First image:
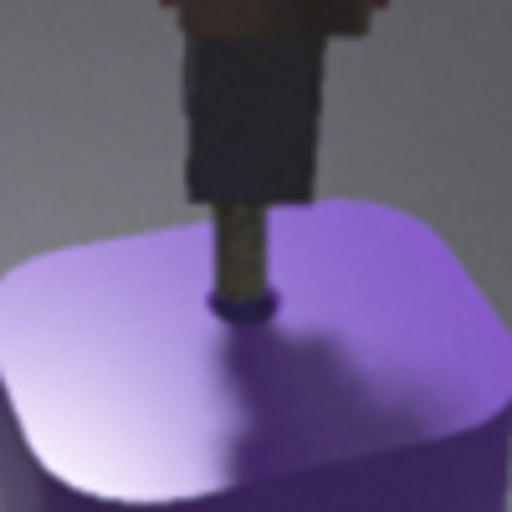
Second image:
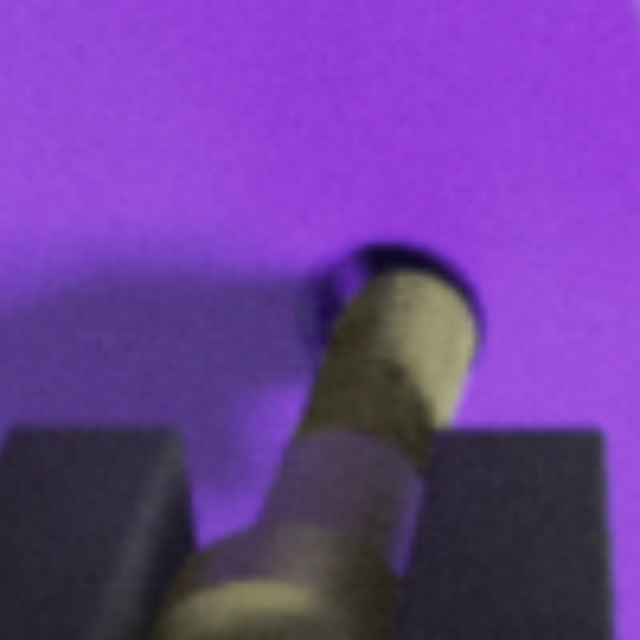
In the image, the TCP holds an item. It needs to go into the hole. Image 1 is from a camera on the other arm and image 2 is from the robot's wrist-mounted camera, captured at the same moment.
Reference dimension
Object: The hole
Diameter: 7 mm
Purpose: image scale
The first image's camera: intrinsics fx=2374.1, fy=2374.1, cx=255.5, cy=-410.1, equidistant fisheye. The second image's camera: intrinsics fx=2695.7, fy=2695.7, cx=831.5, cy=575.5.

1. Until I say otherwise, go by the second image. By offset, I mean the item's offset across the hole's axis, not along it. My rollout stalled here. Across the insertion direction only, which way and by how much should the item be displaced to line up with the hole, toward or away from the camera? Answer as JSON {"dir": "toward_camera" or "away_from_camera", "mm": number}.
{"dir": "away_from_camera", "mm": 1}
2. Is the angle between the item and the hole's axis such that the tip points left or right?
Right
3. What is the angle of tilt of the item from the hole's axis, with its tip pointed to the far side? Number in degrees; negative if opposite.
0.3
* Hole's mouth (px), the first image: (244, 301)
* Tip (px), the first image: (240, 283)
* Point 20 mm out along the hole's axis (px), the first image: (244, 144)
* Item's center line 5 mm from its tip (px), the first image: (240, 246)
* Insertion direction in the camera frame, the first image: [0.00, 0.94, 0.35]
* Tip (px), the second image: (409, 332)
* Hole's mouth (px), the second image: (391, 322)
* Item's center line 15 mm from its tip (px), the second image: (345, 506)
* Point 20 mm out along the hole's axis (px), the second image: (316, 566)
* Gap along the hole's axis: 2 mm
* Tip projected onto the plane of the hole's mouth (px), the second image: (414, 315)
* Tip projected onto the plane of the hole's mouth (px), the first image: (240, 295)
